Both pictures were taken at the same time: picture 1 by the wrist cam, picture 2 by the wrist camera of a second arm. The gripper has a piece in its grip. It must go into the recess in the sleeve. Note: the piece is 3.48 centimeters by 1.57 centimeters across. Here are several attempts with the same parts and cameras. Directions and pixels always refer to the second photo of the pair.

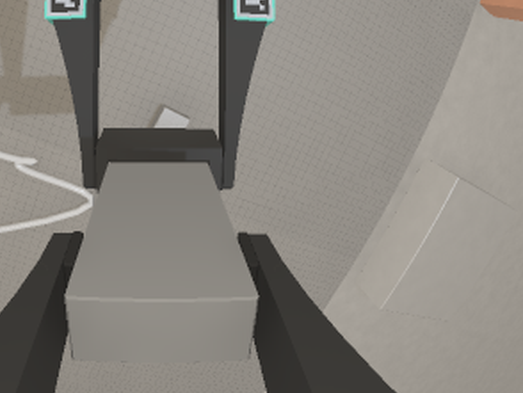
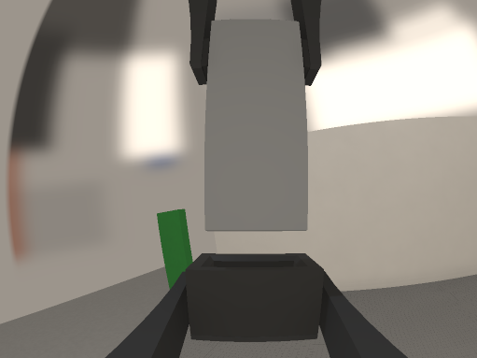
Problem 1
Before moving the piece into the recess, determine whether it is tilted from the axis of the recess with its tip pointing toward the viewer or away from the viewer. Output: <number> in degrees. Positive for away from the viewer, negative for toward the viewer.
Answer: 3

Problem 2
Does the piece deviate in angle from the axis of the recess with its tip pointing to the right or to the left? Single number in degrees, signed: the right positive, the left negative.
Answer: 0

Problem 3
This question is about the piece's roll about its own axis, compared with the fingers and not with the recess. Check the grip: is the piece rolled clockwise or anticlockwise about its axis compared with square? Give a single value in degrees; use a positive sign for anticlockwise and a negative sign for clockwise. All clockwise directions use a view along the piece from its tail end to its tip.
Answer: 0
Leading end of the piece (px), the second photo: [255, 227]
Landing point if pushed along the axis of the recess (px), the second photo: [255, 264]

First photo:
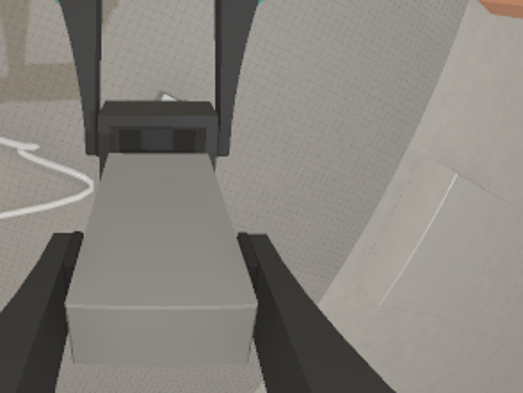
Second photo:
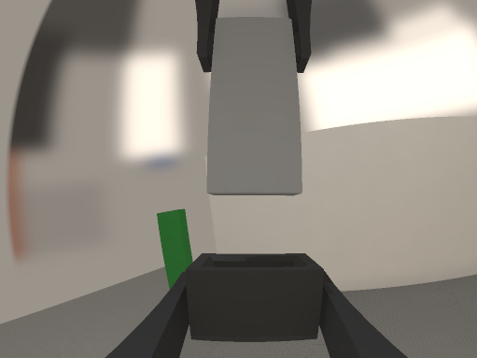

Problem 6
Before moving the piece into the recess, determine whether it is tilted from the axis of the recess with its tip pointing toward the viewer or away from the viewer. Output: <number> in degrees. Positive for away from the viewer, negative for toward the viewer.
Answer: 0

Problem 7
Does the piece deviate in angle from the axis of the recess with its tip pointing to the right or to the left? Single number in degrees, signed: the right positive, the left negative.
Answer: 0

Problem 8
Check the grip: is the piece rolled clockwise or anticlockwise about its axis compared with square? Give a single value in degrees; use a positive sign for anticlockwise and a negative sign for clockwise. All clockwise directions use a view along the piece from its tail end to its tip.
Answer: 0
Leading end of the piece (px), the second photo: [254, 194]
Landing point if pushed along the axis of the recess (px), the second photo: [254, 260]

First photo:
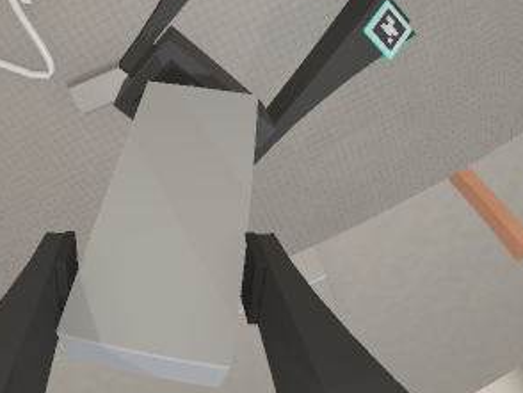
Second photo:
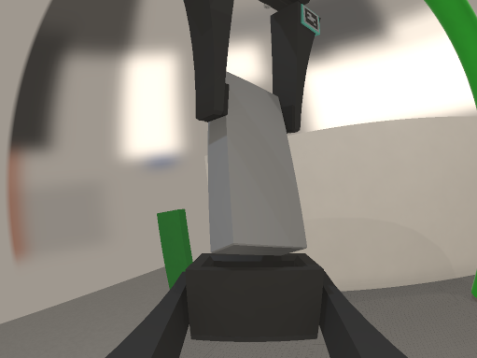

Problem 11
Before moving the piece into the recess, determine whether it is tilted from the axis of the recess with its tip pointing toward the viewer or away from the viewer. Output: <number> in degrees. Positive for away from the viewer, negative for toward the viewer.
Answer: -21

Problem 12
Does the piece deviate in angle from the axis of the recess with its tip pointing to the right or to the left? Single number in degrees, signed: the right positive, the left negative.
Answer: 6

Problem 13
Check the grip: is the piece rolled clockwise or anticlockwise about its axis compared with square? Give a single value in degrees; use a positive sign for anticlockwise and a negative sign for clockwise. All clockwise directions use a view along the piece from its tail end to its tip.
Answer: 1
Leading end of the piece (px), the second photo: [261, 251]
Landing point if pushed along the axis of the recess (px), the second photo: [261, 264]
